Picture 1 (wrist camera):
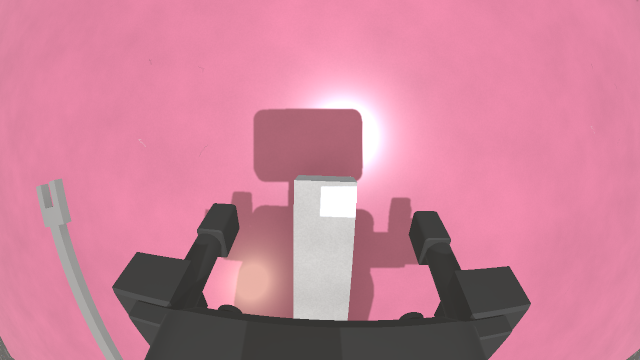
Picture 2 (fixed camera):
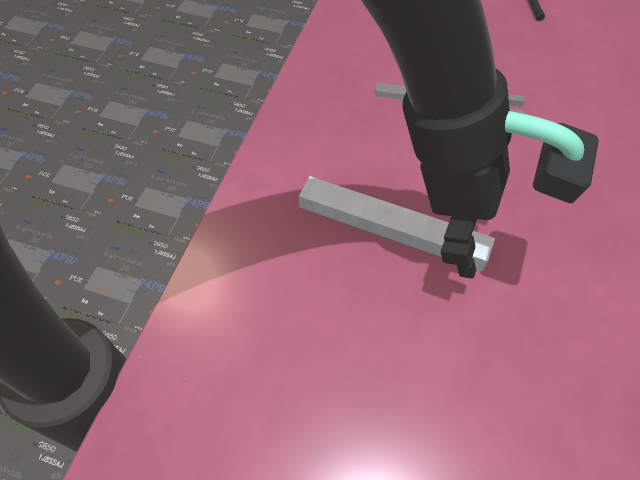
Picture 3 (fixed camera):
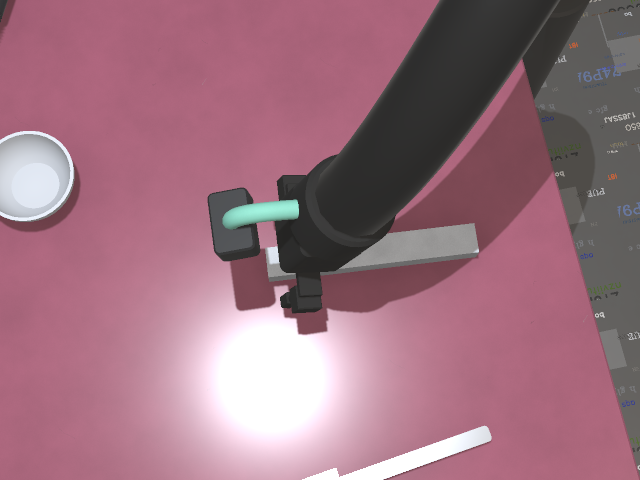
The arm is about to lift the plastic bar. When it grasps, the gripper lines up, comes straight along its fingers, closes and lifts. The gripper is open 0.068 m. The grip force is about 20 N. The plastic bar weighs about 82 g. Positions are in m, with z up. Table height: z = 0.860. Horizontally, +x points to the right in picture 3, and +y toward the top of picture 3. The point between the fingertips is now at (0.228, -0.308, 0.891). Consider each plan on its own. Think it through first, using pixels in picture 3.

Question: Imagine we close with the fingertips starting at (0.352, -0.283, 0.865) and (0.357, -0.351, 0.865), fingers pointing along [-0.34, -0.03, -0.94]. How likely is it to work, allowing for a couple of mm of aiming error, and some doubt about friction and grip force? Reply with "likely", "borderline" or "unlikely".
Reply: Open fingertips: (422, 236) and (430, 312)
Their height above the table: 0.005 m
Way in: a finger hits the plastic bar at (436, 227).
Answer: unlikely

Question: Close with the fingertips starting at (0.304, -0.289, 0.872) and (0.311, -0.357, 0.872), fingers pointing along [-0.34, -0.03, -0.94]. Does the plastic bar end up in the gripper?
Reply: Open fingertips: (369, 241) and (378, 317)
Their height above the table: 0.012 m
Way in: a finger hits the plastic bar at (379, 234).
Answer: No

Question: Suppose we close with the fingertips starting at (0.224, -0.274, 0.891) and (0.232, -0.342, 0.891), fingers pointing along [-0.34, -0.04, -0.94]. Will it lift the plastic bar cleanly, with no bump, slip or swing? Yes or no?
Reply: Open fingertips: (277, 219) and (286, 296)
Their height above the table: 0.031 m
Way in: clear.
Between the pads: nothing. They close 0.011 m short of it.
Answer: No
